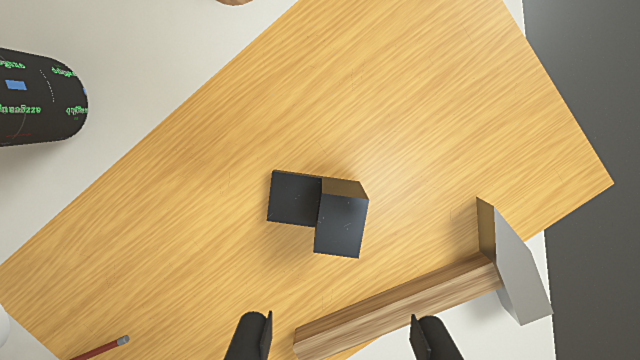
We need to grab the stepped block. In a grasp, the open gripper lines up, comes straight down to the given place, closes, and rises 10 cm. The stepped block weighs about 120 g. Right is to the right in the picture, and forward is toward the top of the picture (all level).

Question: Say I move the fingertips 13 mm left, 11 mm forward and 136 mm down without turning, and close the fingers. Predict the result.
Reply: A finger hits the stepped block on the way in.
